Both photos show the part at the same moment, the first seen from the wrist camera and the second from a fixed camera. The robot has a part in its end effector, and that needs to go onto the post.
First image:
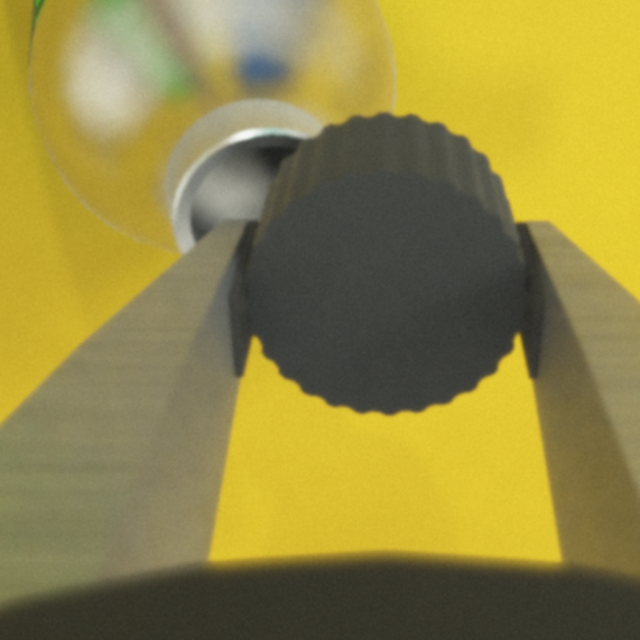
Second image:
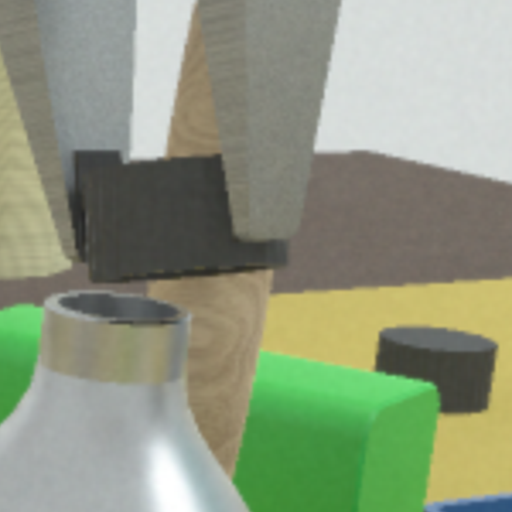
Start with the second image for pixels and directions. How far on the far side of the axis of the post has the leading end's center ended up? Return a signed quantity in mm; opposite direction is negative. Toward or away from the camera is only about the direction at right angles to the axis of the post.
-8.6
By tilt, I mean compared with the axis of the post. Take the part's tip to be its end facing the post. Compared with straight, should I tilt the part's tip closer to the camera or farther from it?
Farther from the camera.
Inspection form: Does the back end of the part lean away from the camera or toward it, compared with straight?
The back end leans 13.3° away from the camera.
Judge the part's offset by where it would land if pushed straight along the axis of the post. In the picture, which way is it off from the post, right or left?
right
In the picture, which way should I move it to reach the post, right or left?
left
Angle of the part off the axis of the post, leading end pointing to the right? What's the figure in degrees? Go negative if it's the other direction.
+9.9
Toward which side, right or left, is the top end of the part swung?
left
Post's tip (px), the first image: (268, 216)
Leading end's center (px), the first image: (387, 230)
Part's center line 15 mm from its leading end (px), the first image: (386, 291)
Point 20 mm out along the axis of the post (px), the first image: (299, 302)
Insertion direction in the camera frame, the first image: [-0.28, -0.51, 0.82]
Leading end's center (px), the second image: (188, 274)
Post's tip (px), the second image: (118, 306)
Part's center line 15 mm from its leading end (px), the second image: (182, 179)
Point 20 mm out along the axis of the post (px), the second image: (131, 184)
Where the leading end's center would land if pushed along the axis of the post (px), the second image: (182, 323)
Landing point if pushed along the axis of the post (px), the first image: (370, 201)
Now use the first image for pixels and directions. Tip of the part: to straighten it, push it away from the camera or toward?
Toward
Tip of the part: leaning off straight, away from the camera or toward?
Away
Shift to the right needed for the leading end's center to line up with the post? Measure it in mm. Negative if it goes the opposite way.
-12.8
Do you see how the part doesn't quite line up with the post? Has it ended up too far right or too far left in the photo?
It's ended up too far right.
